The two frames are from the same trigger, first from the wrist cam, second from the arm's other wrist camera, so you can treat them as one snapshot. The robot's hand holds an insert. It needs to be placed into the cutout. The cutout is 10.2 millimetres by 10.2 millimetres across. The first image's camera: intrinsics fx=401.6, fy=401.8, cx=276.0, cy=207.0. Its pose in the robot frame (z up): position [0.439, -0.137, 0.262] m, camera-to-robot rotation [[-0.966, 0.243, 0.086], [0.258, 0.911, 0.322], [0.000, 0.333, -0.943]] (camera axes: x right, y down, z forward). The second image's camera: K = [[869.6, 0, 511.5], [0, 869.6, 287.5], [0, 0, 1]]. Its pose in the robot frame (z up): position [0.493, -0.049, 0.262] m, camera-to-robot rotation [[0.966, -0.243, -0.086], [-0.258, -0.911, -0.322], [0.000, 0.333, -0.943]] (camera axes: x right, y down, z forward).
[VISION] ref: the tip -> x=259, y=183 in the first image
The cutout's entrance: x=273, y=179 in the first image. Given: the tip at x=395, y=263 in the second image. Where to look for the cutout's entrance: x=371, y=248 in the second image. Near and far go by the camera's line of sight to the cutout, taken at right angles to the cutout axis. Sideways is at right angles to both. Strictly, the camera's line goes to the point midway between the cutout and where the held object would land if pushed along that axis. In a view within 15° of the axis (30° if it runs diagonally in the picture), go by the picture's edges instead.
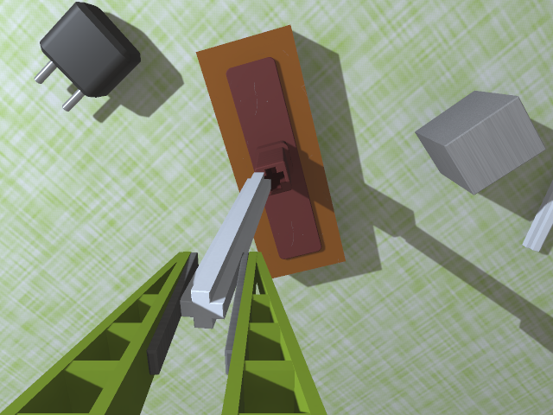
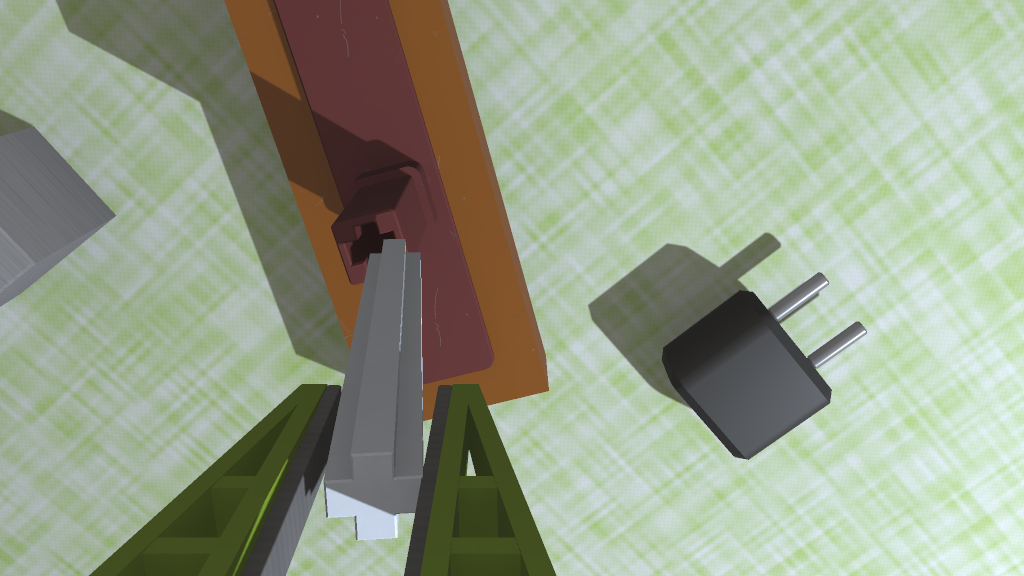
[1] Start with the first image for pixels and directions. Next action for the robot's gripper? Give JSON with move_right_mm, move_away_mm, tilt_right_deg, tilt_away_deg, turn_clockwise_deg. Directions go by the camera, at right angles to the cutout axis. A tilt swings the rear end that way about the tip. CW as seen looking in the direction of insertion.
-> {"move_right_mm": 5.9, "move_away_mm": 0.0, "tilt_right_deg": 6, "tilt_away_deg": -3, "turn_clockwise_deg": -15}
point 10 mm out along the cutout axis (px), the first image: x=273, y=186
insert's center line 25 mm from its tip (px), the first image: x=249, y=205
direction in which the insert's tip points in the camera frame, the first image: [0.10, -0.37, 0.92]
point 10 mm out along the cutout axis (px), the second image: x=363, y=263
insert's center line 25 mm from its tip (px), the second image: x=392, y=302
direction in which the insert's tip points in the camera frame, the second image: [-0.10, -0.29, 0.95]
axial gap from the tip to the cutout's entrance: 8 mm
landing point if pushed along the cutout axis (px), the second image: x=400, y=250
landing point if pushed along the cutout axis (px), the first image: x=260, y=178
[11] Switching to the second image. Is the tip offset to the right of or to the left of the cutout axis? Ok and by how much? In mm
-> 6 mm right
